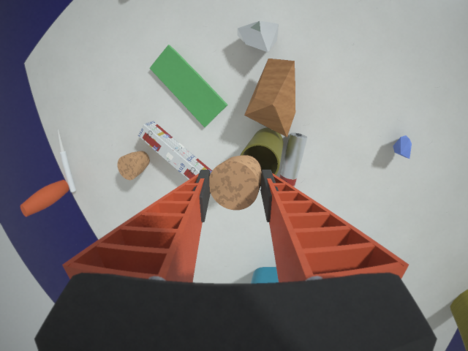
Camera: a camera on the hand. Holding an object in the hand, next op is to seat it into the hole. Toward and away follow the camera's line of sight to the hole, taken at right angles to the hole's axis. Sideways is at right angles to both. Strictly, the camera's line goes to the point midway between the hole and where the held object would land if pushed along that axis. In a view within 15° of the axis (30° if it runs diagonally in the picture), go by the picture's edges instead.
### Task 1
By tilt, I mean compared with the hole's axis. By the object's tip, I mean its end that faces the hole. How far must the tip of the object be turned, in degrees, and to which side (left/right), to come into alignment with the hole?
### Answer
3 degrees, left
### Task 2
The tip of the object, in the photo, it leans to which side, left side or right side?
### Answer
right
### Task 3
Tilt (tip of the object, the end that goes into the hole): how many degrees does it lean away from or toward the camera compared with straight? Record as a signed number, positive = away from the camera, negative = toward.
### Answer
3°
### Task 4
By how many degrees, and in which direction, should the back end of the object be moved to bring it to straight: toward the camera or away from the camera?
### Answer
3°, away from the camera
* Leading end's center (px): (245, 170)
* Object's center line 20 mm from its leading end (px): (239, 178)
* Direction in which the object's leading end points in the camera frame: [0.27, -0.30, 0.92]
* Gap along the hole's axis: 17.8 mm
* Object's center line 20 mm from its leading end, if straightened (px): (240, 180)
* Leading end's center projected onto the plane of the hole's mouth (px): (250, 162)
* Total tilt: 4°
